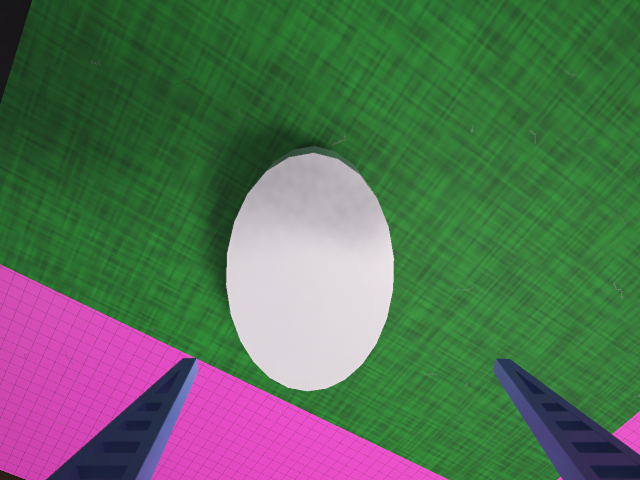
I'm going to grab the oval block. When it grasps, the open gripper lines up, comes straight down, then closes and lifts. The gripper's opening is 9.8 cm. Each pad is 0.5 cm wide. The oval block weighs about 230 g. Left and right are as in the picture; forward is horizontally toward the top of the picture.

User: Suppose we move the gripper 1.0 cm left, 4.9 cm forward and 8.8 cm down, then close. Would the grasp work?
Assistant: No
